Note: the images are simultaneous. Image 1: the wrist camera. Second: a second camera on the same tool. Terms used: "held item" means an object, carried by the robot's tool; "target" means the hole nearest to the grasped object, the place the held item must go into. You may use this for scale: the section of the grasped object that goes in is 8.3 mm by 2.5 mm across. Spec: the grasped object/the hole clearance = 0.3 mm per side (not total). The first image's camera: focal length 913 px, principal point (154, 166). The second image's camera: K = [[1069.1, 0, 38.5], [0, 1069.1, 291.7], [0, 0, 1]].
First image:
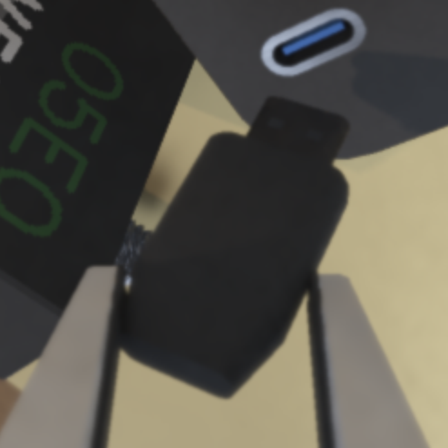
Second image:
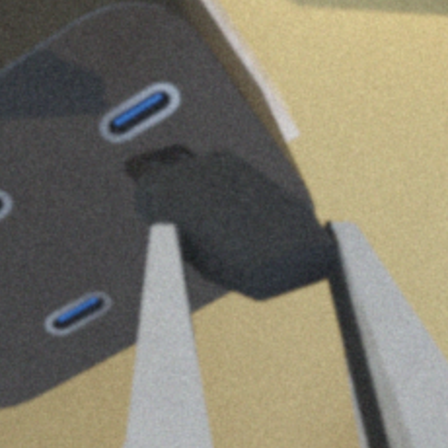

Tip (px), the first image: (308, 112)
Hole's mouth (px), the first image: (312, 43)
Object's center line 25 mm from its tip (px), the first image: (190, 335)
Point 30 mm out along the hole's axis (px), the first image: (291, 262)
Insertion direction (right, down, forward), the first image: [0.18, -0.65, 0.73]
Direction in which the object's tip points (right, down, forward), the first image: [0.46, -0.73, 0.51]
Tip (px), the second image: (154, 158)
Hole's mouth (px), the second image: (139, 113)
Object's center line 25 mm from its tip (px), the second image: (277, 258)
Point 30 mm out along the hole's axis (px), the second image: (192, 281)
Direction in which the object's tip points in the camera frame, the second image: [-0.40, -0.49, 0.77]
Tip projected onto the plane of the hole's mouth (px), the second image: (137, 107)
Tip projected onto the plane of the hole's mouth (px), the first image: (314, 50)
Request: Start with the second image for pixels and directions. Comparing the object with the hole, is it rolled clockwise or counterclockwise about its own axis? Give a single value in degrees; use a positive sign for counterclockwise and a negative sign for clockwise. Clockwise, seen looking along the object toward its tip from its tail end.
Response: -34
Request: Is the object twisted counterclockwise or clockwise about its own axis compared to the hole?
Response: Clockwise
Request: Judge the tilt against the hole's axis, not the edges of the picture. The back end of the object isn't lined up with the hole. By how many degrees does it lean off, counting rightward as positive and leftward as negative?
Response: +20°
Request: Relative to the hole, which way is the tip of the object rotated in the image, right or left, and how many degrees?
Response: Left, 20 degrees
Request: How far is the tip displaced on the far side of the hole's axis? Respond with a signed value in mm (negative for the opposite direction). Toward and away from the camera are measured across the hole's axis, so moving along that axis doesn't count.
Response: -0.9
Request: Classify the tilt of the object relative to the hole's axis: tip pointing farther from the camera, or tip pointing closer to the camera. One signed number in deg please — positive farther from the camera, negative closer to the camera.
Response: 6
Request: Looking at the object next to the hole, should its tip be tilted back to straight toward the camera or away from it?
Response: Its tip should be tilted back toward the camera.
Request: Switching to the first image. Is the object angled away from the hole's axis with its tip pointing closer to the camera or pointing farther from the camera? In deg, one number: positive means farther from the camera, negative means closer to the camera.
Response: -12
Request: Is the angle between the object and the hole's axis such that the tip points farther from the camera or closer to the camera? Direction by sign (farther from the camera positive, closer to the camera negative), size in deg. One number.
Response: -12
